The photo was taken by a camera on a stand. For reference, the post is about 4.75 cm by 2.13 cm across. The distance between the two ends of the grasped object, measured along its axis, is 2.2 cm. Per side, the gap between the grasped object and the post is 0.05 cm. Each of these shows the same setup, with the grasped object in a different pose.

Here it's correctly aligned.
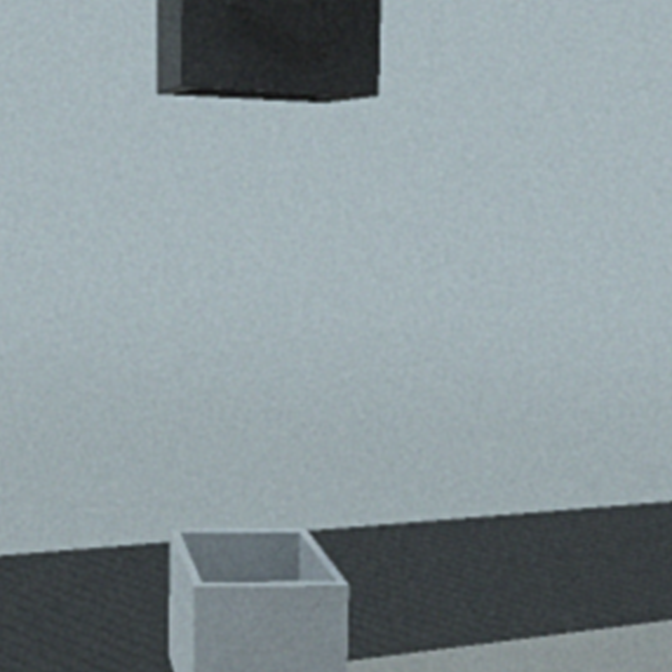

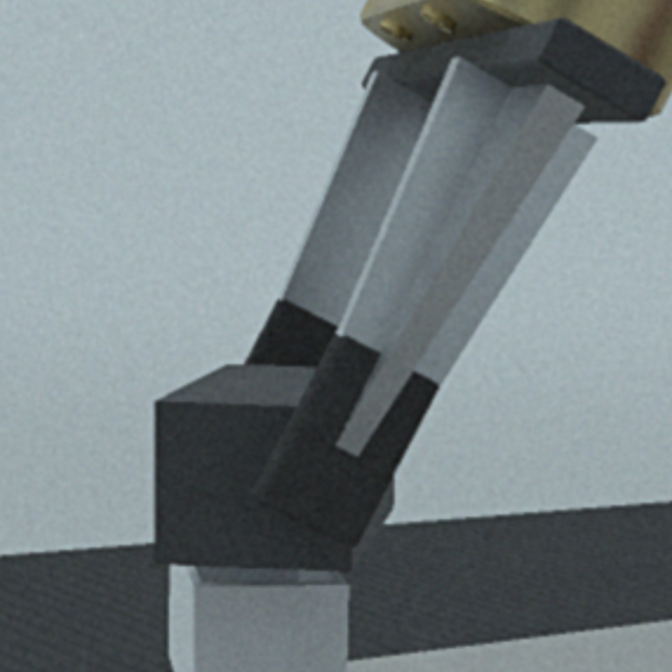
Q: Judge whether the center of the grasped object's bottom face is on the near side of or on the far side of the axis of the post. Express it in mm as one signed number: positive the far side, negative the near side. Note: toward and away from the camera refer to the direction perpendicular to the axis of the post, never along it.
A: -10.6
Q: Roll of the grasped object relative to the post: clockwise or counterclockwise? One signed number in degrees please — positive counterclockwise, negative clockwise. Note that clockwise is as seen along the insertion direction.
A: -15.5
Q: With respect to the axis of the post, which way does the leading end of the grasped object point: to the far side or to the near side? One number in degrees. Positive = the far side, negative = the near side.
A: +0.2
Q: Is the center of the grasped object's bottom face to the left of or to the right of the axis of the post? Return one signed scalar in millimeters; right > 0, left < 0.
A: +4.3
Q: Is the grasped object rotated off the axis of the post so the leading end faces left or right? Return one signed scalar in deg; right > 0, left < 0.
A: +0.3
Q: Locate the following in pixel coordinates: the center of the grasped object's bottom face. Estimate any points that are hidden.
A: [284, 535]
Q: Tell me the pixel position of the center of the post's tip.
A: [254, 555]

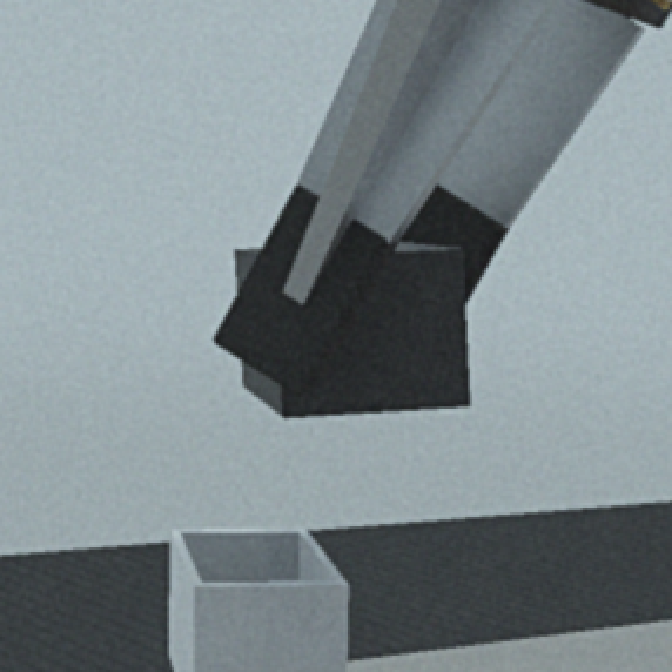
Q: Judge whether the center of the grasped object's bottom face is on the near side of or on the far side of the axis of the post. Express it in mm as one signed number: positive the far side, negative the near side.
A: +1.1
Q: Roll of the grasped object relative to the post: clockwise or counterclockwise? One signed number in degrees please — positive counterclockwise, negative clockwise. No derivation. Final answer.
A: +0.2
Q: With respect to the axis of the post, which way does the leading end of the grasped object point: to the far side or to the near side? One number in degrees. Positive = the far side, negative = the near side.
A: -0.9
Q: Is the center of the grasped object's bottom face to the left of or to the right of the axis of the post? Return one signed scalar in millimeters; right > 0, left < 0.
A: +13.6
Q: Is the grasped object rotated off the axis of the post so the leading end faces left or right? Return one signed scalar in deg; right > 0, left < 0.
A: +4.4
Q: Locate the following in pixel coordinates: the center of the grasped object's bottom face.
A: [349, 397]
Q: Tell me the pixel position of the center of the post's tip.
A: [254, 555]

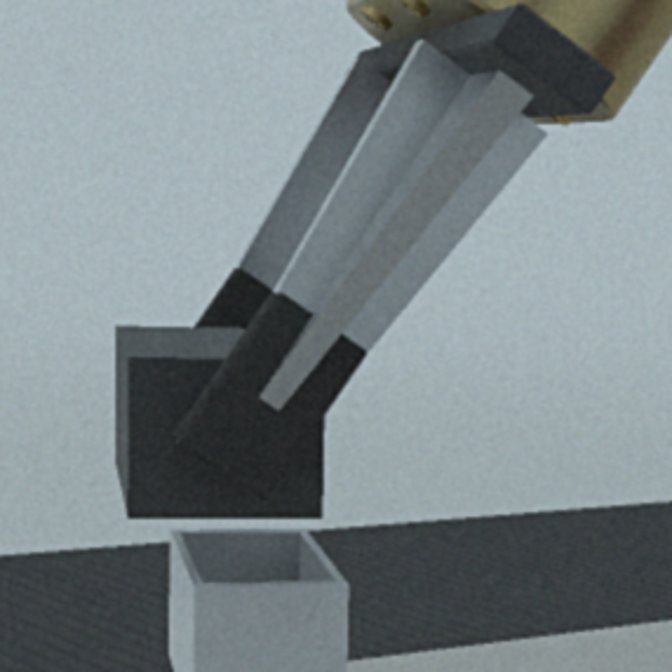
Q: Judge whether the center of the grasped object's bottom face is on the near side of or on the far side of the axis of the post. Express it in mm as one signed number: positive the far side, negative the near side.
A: -1.9
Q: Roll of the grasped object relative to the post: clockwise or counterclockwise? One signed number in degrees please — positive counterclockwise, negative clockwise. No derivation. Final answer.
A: -0.8
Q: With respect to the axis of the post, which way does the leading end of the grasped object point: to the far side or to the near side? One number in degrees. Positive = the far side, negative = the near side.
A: +0.1
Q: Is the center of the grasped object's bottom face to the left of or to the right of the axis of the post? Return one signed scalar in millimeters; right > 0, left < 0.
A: -6.2
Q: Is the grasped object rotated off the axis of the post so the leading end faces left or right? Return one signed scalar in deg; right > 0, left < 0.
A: 0.0
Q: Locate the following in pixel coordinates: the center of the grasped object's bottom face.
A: [212, 490]
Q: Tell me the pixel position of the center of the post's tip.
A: [254, 555]

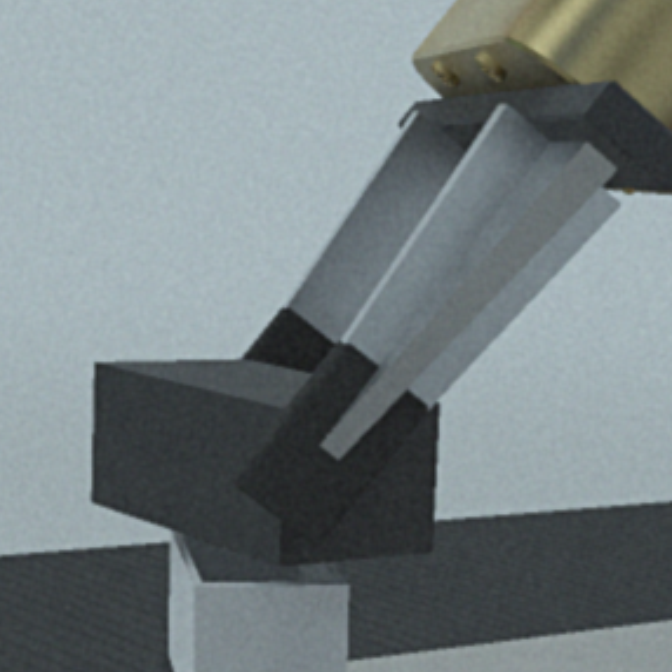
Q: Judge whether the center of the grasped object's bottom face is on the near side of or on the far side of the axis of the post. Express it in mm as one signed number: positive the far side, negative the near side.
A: +0.1
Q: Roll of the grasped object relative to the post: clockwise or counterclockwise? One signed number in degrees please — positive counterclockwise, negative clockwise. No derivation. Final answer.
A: +26.4
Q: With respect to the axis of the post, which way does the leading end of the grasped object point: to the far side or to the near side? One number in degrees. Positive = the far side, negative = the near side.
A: +1.1
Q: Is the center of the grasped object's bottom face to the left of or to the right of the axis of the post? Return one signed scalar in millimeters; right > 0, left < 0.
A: +0.3
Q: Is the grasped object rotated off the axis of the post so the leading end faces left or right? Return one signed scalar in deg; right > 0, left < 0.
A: -1.2
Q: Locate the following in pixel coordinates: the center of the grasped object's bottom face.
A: [256, 527]
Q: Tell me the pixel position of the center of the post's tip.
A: [254, 555]

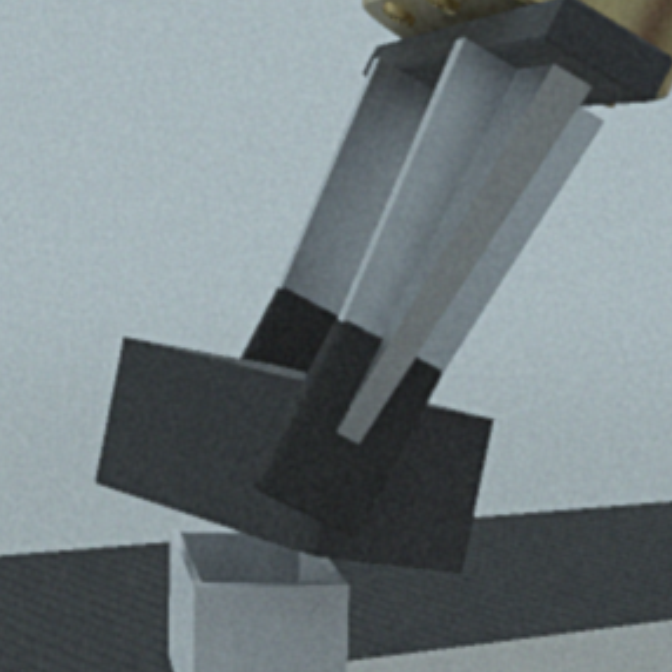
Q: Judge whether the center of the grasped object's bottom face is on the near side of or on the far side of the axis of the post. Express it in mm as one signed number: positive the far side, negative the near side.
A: -15.9
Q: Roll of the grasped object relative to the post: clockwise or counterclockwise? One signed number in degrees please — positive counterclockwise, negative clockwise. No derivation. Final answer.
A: +30.1
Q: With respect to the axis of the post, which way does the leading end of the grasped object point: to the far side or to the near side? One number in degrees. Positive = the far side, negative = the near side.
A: -3.9
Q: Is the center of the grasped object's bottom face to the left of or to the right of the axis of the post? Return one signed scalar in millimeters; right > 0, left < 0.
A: +2.7
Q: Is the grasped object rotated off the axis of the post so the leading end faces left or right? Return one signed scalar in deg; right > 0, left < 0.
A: -10.4
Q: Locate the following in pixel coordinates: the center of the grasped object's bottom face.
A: [273, 527]
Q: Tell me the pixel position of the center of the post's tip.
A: [254, 555]

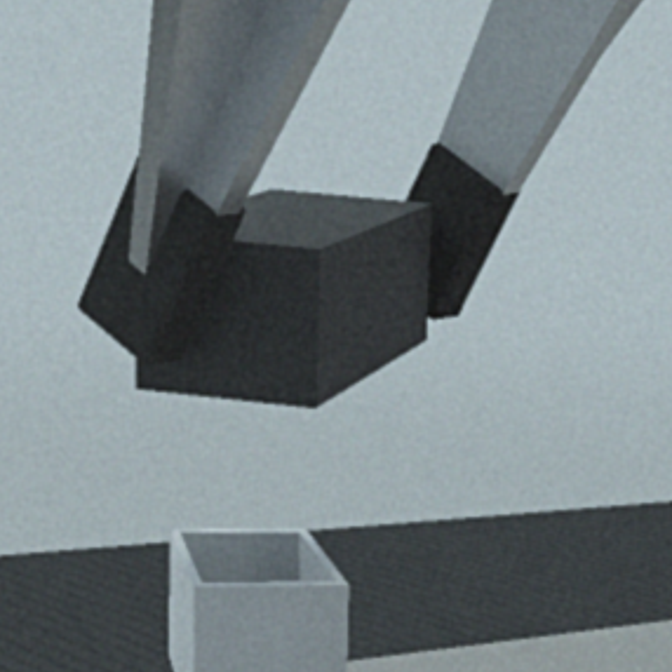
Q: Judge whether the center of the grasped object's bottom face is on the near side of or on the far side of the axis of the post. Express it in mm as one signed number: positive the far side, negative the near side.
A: +0.9
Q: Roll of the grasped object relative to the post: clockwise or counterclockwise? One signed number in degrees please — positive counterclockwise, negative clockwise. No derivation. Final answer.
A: -26.6
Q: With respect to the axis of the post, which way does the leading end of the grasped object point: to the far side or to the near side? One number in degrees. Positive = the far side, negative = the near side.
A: +6.7
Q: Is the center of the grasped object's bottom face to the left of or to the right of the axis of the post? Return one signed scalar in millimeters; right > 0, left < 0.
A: +5.0
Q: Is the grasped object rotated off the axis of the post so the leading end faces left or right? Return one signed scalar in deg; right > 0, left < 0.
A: -0.1
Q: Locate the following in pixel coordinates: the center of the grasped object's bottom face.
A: [291, 364]
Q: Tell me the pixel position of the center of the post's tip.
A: [254, 555]

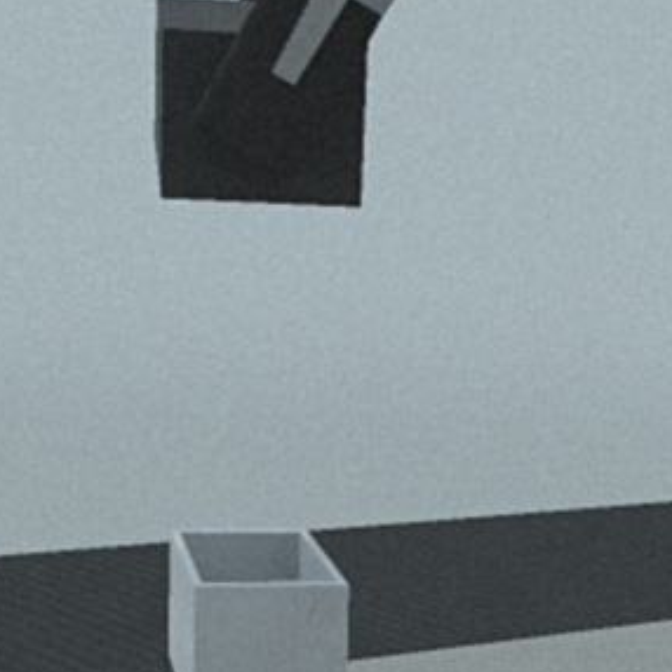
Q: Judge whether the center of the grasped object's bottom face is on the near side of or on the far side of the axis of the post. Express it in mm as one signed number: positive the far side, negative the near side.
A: -4.6
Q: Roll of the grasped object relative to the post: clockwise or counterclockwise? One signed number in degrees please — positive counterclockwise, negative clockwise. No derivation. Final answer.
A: -2.5
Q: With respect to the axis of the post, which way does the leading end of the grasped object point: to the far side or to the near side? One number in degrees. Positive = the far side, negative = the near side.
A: +8.2
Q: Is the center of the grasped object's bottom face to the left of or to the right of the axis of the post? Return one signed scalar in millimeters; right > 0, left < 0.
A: -1.2
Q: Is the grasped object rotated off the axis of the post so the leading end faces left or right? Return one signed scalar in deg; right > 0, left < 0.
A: -0.8
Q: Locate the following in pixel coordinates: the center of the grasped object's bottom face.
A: [251, 172]
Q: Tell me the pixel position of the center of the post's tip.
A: [254, 555]
